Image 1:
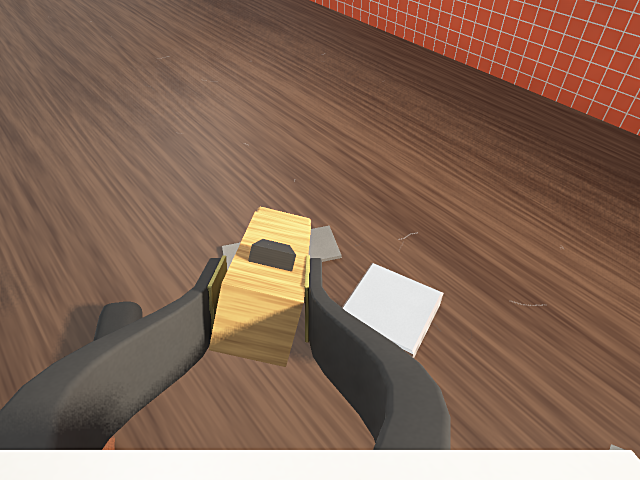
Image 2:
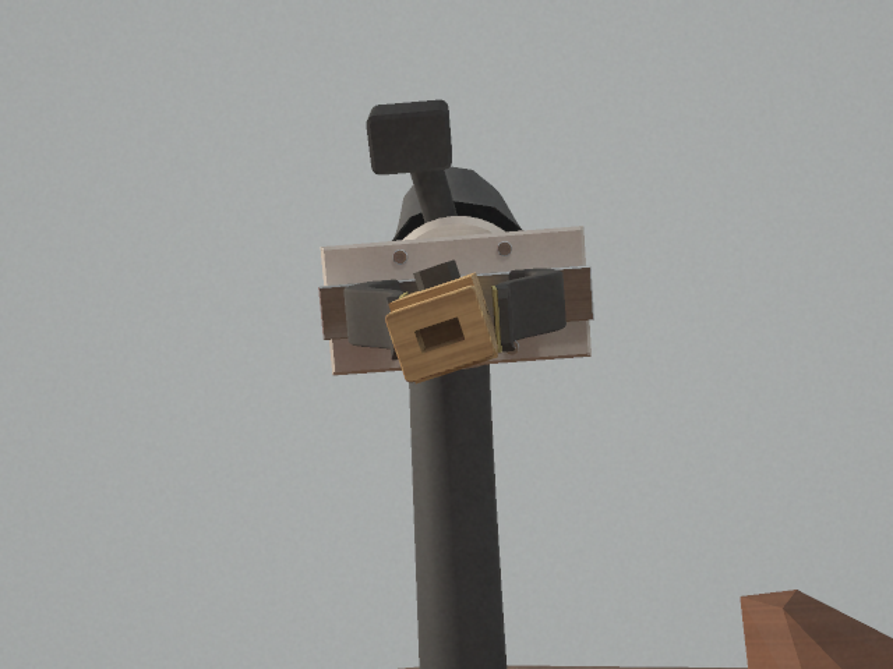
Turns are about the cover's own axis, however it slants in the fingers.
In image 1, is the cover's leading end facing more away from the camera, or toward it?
away
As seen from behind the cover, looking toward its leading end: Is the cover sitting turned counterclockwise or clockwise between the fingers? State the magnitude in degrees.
clockwise, 14.0 deg
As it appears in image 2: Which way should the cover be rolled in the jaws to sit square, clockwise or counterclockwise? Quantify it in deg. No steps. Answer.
clockwise, 14.0 deg
